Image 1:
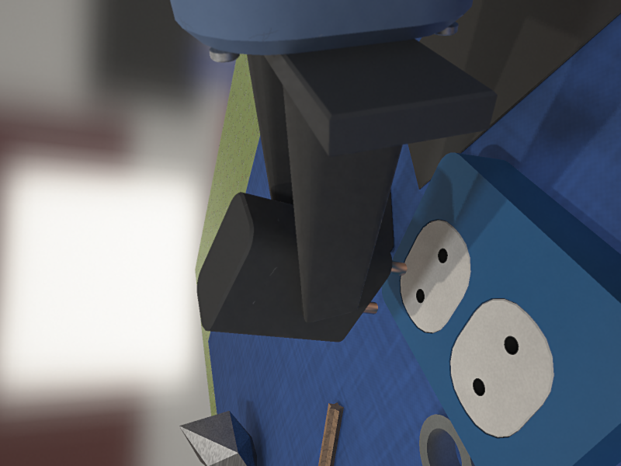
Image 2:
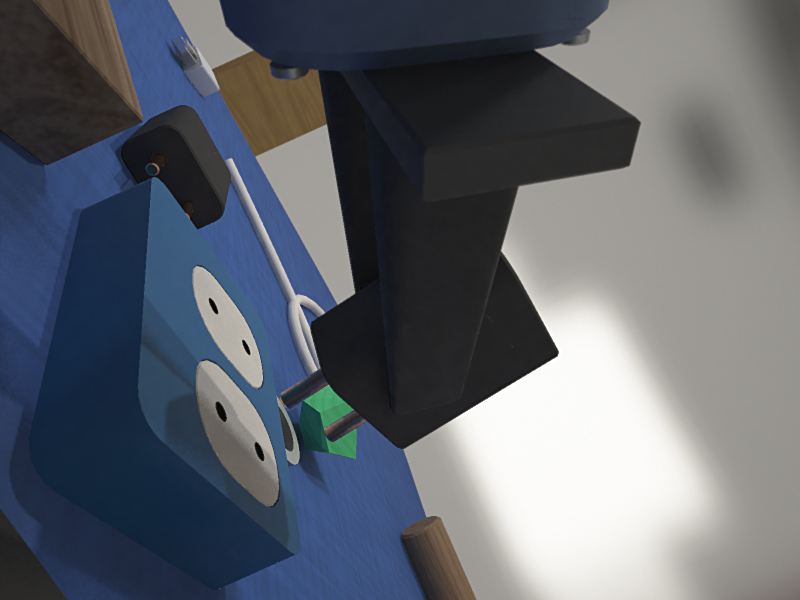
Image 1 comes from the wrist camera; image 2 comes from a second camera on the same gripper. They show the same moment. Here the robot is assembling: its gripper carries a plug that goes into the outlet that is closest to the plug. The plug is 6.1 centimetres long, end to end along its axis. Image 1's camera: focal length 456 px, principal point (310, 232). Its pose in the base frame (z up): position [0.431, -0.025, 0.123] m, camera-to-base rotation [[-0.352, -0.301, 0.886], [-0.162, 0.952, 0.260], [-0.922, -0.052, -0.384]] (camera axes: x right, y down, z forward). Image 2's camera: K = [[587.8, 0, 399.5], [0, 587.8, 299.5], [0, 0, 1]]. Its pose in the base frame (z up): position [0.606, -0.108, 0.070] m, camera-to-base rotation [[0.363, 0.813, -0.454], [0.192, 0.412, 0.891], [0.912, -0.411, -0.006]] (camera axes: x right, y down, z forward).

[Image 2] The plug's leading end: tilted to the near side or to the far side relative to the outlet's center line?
far side

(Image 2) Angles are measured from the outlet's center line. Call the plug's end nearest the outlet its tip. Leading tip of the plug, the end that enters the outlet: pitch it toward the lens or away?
Toward the lens

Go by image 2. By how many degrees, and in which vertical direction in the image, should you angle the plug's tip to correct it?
7° up

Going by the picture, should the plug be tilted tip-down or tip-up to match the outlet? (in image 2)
tip-up

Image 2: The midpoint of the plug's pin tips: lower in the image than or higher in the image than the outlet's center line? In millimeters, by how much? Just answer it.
lower, 3.7 mm

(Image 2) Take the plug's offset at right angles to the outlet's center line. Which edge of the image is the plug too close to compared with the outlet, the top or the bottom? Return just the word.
bottom

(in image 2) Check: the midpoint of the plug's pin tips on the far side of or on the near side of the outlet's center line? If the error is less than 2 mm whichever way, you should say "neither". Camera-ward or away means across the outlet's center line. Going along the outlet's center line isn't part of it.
far side
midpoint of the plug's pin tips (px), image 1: (388, 289)
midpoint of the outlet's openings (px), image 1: (431, 276)
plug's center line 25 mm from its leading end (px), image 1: (328, 279)
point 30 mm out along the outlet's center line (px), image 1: (355, 275)
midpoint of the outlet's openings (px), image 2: (241, 432)
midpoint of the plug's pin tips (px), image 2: (307, 419)
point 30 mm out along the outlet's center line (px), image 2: (353, 381)
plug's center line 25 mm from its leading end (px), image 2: (390, 367)
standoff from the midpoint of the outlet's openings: 14.9 mm
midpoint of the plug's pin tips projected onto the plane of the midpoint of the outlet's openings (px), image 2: (252, 443)
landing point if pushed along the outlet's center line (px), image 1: (424, 289)

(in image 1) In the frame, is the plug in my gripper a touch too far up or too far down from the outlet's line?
down
